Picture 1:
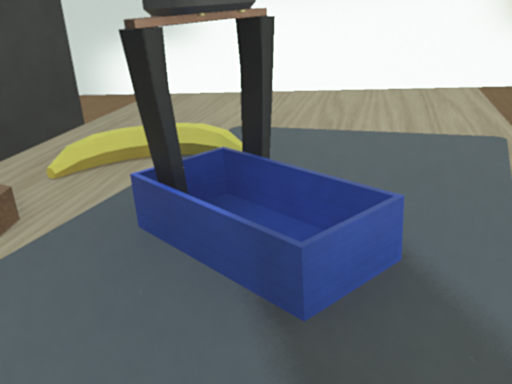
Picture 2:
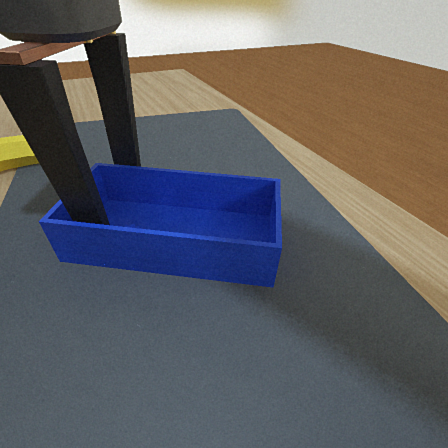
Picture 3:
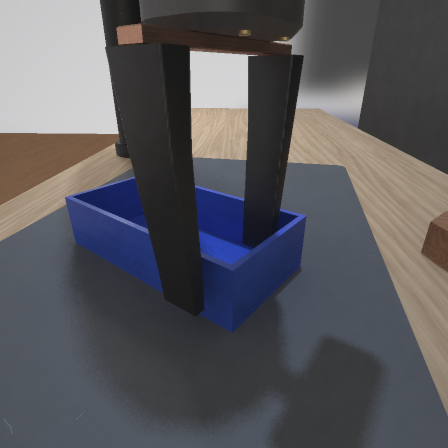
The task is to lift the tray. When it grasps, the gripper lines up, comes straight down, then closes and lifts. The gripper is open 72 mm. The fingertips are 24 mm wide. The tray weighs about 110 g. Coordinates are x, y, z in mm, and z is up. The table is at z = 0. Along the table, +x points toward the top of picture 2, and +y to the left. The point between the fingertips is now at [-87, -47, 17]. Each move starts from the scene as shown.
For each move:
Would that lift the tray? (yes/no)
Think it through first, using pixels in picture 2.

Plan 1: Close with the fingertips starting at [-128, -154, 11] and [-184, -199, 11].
Open fingertips: [233, 241] and [302, 301]
Their height above the table: 11 mm
Way in: clear.
The fingers overlap it by 31 mm from their tips.
Width at the pads: 16 mm
Once gripped, the pads press on it about 20° from head-on.
Weight: about 110 g
Center of mass: [175, 223], 87 mm horizontally from the middle of where it's gripped
The pads can hold that.
Answer: yes

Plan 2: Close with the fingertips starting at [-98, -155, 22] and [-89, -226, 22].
Open fingertips: [234, 209] and [313, 204]
Their height above the table: 22 mm
Way in: clear.
The fingers overlap it by 20 mm from their tips.
Width at the pads: 9 mm
Once gripped, the pads press on it head-on.
Weight: about 110 g
Center of mass: [175, 223], 88 mm horizontally from the middle of where it's gripped
The pads can hold that.
Answer: yes

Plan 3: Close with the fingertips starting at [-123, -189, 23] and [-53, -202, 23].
Open fingertips: [277, 227] and [281, 180]
Their height above the table: 23 mm
Way in: a finger hits the tray at [275, 209].
Answer: no
